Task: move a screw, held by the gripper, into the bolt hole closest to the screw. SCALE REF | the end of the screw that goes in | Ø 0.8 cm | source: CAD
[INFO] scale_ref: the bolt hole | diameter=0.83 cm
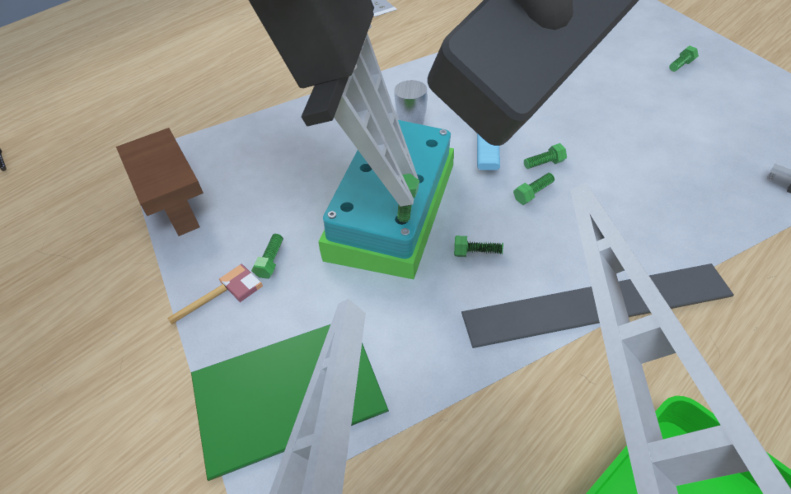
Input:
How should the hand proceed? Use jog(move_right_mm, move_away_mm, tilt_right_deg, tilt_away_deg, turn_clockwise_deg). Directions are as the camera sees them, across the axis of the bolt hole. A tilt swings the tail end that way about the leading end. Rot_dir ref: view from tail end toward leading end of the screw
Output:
jog(-1.2, 0.7, -2, 0, 0)
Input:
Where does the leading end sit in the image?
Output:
(403, 217)
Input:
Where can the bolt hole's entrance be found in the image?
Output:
(401, 219)
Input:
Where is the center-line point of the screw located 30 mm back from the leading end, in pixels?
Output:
(407, 181)
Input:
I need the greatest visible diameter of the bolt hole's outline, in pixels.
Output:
14 px
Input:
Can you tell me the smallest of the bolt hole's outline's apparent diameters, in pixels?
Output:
10 px
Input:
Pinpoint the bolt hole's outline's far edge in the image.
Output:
(401, 214)
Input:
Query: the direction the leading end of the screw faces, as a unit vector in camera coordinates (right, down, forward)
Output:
[-0.07, 0.63, 0.77]
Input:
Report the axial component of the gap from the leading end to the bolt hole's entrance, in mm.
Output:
2.6 mm
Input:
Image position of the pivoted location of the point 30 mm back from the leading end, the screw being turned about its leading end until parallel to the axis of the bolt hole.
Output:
(404, 181)
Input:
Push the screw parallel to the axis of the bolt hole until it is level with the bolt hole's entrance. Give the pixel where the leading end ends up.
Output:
(403, 220)
